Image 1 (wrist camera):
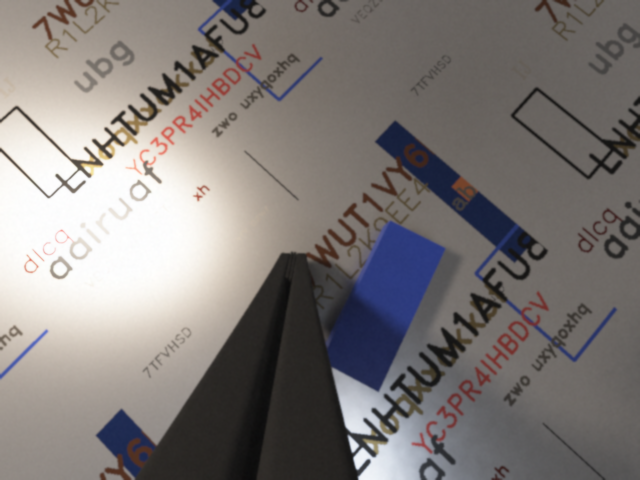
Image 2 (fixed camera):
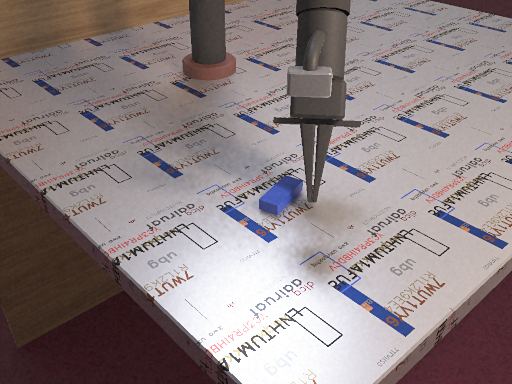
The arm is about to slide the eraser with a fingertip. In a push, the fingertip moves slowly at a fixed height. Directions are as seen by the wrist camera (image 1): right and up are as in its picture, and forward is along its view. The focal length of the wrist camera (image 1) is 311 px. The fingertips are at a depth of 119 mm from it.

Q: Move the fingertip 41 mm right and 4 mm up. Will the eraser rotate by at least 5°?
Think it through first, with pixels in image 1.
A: The push goes from (294, 269) to (401, 260).
In image 1, it goes mostly right.
The center of mass is at (381, 302).
The push's line passes above the center of mass.
Pushing right, above the center of mass, turns it clockwise.
Answer: Yes
